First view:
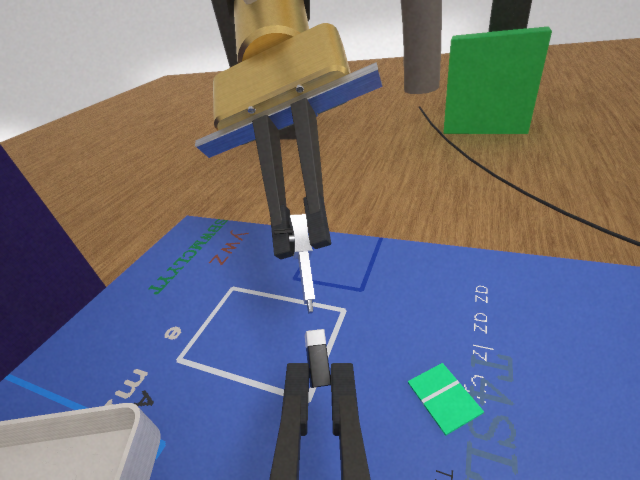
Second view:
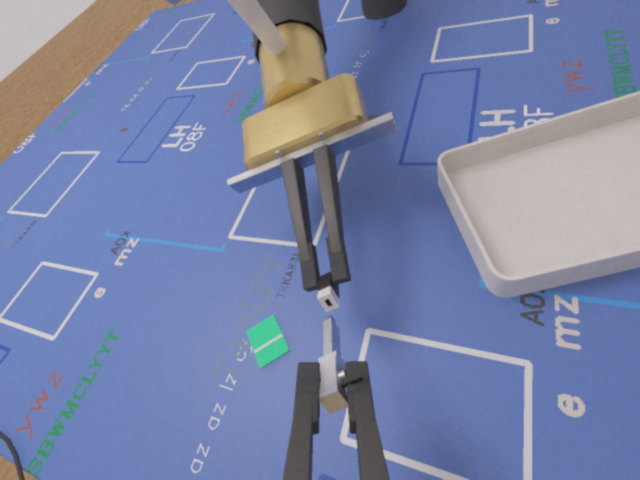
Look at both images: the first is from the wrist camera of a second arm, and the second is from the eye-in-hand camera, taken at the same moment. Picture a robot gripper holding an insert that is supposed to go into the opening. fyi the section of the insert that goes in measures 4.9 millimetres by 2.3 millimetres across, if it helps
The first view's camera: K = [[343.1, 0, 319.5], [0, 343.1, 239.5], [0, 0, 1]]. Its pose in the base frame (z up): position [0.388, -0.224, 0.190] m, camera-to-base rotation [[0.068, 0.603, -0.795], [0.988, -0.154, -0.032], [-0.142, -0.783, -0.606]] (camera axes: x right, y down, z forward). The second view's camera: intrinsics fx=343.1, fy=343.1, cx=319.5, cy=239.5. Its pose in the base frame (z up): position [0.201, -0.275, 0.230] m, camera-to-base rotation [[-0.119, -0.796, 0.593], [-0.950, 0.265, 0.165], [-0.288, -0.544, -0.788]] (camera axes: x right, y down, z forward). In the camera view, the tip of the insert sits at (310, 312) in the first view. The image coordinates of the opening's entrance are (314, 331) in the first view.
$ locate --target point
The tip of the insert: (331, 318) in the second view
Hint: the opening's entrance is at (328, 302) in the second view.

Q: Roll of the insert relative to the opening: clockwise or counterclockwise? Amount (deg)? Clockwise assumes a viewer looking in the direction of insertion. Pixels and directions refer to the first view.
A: Can't tell exactly from this view: somewhere between 13.0 degrees clockwise and 18.0 degrees counterclockwise. I'd look again from closer, or from another side.

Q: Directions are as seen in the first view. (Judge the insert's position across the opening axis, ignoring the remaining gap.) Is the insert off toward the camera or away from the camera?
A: away from the camera

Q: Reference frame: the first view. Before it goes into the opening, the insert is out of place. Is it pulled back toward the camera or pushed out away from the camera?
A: Pushed out

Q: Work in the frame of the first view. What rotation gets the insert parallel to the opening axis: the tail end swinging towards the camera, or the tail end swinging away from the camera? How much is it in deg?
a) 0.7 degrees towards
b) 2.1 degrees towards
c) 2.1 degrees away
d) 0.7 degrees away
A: b

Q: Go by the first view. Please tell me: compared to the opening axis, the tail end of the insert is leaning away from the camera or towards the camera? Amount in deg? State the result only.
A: 2.1 degrees away

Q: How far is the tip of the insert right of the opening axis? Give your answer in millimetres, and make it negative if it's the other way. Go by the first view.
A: 0
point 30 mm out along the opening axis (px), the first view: (306, 271)
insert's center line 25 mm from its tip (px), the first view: (304, 265)
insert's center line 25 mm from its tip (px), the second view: (332, 352)
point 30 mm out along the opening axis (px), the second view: (327, 339)
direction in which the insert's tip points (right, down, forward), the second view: [0.01, -0.44, 0.90]
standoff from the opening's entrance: 10 mm
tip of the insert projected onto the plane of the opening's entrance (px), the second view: (331, 307)
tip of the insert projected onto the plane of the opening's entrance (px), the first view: (313, 332)

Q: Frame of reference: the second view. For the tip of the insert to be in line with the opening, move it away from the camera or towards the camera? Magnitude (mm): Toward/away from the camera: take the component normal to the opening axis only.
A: 3 mm towards

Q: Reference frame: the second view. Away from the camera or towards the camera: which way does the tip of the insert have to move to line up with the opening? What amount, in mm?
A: 3 mm towards

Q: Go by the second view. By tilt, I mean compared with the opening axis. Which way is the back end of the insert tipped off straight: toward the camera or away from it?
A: The back end is tipped away from the camera.

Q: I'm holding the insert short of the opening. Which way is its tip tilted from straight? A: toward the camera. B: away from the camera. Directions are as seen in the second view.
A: A
